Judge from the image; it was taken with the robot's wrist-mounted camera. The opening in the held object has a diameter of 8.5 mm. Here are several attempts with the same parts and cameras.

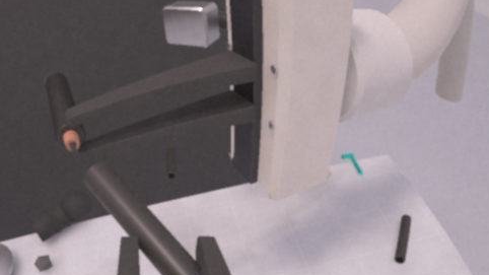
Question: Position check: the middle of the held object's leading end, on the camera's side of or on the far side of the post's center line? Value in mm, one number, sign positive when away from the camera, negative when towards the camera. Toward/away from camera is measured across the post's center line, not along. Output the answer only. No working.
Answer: -3.3
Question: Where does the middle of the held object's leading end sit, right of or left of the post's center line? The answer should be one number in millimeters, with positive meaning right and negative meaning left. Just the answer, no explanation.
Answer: 6.2

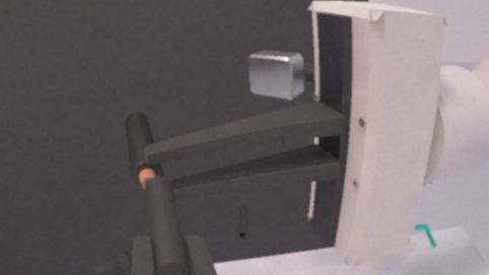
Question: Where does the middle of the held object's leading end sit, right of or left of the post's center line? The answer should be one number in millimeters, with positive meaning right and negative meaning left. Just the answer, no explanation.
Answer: 3.9

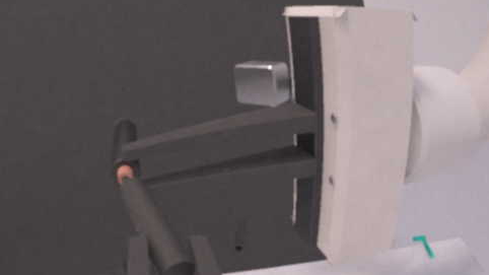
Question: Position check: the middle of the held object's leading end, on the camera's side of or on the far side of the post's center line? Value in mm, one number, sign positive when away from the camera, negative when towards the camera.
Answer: -2.2
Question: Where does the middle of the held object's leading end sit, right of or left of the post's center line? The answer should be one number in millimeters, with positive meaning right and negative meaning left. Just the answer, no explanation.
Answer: 3.3
